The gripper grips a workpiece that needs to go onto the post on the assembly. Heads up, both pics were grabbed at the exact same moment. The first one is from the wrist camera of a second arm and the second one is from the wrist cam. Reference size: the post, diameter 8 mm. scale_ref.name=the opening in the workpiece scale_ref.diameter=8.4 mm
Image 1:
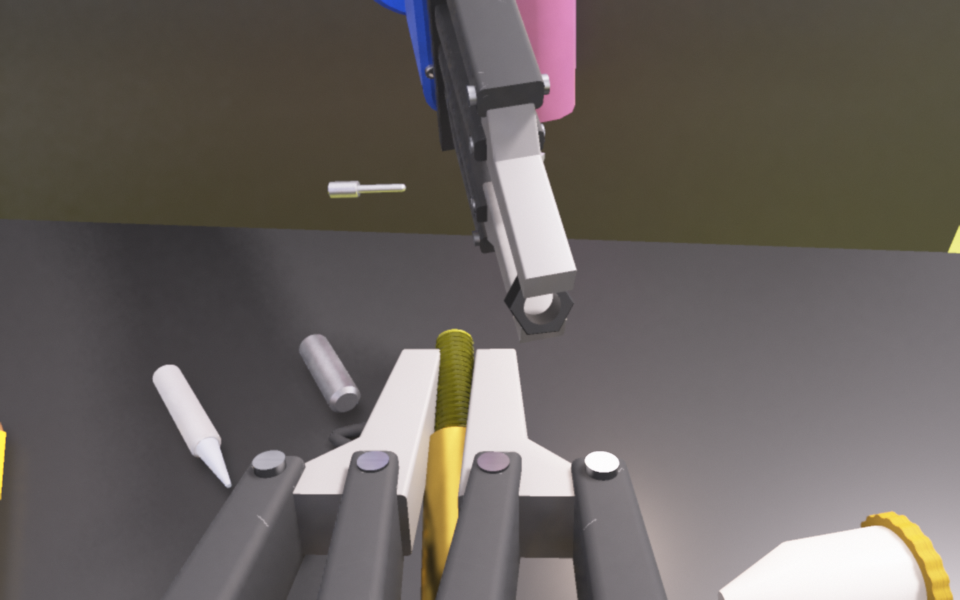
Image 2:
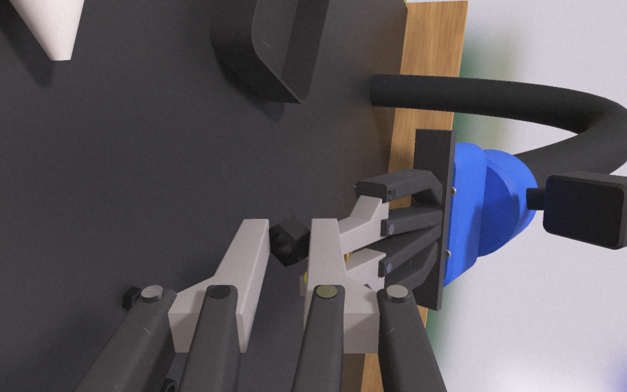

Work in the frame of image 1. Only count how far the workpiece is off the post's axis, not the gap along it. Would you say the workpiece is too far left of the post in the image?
No
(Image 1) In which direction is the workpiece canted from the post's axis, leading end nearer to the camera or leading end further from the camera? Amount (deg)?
23 degrees nearer
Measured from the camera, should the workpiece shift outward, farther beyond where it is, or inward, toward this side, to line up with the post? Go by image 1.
Inward
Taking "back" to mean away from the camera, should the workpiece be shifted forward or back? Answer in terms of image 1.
forward
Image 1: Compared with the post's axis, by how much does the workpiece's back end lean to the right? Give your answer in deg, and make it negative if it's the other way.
-10
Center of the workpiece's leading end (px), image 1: [542, 306]
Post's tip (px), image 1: [454, 342]
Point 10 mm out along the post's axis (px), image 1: [453, 309]
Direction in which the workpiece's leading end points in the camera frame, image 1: [0.17, 0.30, -0.94]
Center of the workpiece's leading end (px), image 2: [297, 236]
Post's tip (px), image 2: [313, 279]
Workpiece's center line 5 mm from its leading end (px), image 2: [286, 243]
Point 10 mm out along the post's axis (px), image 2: [303, 293]
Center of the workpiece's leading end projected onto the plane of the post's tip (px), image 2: [309, 226]
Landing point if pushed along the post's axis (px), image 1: [548, 341]
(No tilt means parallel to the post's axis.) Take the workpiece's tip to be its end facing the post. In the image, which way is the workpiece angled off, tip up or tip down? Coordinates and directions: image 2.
Tip up
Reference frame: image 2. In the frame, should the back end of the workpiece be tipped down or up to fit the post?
up
